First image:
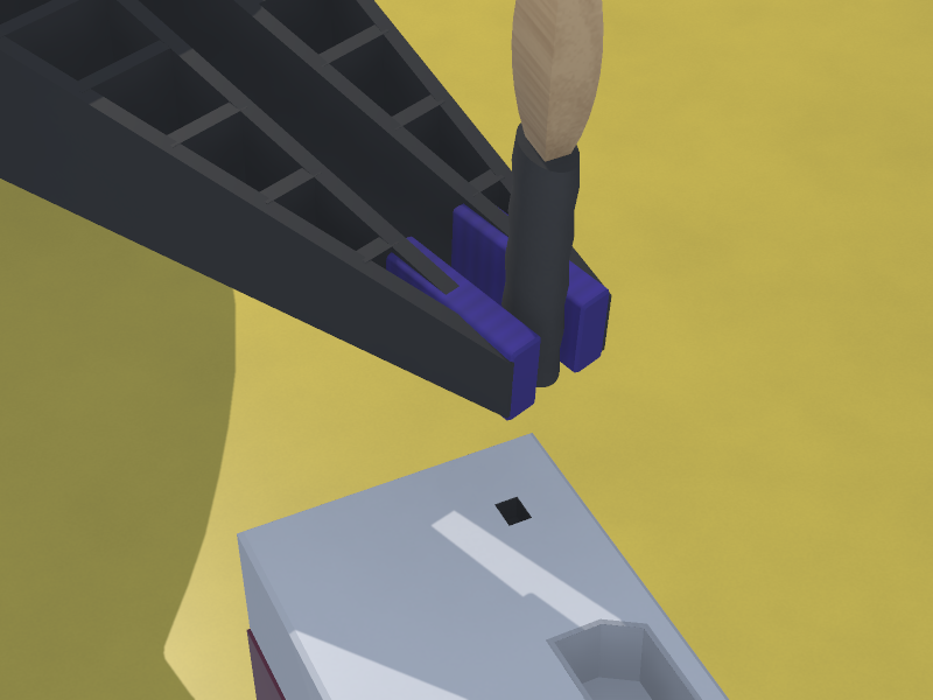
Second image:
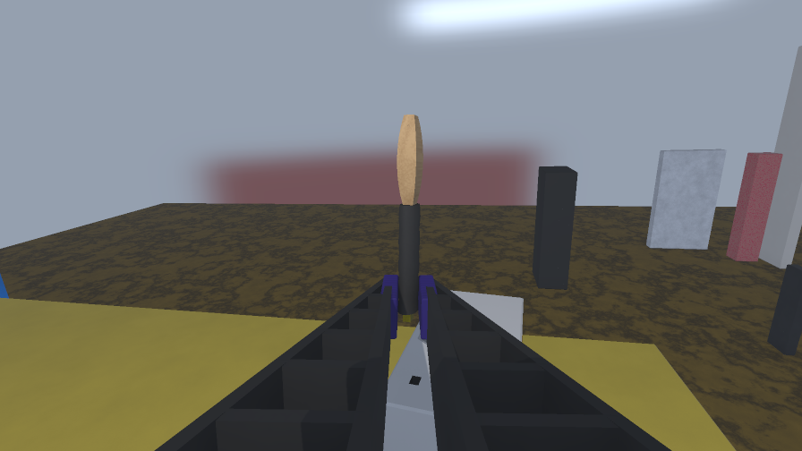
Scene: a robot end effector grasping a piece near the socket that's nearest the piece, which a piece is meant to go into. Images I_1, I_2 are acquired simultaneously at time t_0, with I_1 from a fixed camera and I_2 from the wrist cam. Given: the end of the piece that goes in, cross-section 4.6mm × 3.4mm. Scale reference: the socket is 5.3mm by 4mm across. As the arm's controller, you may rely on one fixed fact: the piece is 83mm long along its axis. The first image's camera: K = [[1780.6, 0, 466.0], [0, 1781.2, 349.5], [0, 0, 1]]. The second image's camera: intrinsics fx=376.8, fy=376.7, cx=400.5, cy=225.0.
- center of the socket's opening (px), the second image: (415, 380)
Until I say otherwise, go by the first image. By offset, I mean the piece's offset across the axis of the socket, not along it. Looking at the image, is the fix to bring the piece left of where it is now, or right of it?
The fix is to bring it left.
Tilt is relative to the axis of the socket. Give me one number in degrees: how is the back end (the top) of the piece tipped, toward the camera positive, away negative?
+7°
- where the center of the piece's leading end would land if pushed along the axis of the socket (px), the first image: (525, 507)
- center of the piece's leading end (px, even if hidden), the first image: (527, 377)
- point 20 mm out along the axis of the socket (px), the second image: (413, 340)
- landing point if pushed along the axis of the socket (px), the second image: (410, 379)
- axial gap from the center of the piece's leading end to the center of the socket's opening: 29.2 mm
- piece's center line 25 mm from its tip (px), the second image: (408, 261)
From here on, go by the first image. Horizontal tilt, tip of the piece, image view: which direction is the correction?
Right
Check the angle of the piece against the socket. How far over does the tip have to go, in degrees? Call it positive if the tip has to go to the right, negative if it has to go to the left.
+3°
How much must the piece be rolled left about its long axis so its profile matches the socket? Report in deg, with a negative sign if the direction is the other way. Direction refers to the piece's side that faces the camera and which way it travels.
1
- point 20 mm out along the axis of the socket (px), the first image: (513, 424)
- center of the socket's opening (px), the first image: (513, 511)
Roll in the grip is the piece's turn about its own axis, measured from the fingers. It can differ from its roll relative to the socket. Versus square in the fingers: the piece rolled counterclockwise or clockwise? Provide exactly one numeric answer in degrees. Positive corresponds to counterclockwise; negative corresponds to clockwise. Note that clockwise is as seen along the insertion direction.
-17
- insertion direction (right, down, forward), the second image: [0.04, 0.96, 0.27]
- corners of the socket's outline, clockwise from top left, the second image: (412, 375), (421, 377), (418, 385), (409, 383)
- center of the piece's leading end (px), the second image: (408, 319)
